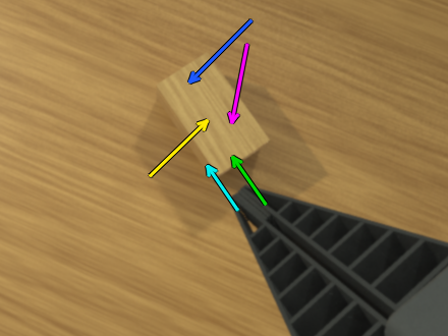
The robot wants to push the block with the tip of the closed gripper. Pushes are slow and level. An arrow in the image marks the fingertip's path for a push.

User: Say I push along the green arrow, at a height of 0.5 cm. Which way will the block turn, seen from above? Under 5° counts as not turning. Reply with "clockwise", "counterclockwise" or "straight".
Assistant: straight
